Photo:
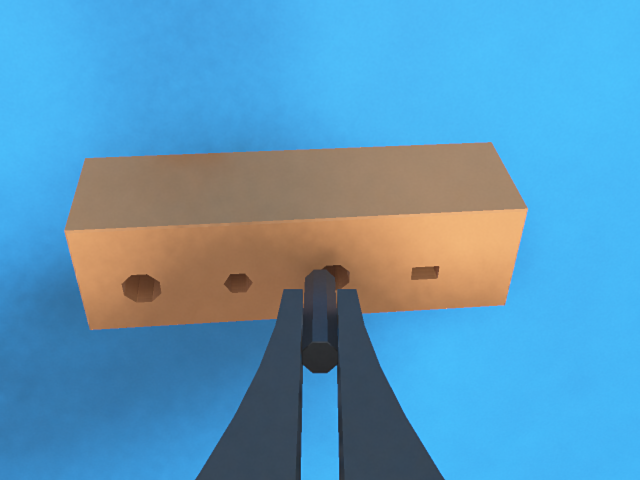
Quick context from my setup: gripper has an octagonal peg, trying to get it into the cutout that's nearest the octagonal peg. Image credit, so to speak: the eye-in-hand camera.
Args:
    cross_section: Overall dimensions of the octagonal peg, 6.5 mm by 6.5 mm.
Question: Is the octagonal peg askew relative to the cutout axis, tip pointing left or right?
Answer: Right

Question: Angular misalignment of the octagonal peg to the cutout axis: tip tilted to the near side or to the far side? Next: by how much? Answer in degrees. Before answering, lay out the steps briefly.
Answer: If it were straight, the octagonal peg would be seen about 42° from end-on
It's seen about 25° from end-on
Its back end leans 42 - 25 = 17° to the near side, so its tip points to the far side
So: 17° to the far side

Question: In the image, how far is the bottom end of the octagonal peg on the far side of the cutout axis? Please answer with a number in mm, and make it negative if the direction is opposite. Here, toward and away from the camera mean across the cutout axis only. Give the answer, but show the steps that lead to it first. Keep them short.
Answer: Tip at (319, 283), cutout at (332, 278)
Gap along the axis ≈ 2.2 mm
Pushed straight in, it lands at (318, 276)
Its miss has a component of 4.1 px to the near side
Scale that way ≈ 3.41 px/mm
Offset = 4.1 / 3.41 = 1.2 mm
So: -1.2
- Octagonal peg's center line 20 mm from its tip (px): (319, 327)
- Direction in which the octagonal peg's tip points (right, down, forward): [0.00, -0.37, 0.93]
